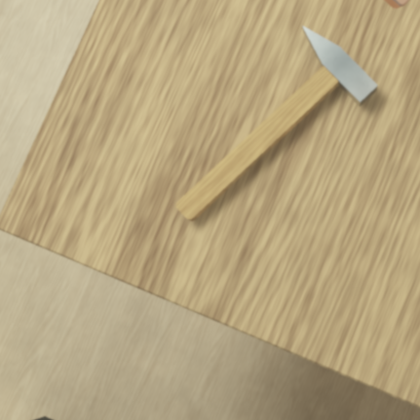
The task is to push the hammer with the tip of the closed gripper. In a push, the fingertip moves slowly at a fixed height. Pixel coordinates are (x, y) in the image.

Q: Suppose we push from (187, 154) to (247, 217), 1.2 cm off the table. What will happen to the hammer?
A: It slides, and turns counterclockwise by about 20° (seen from above).
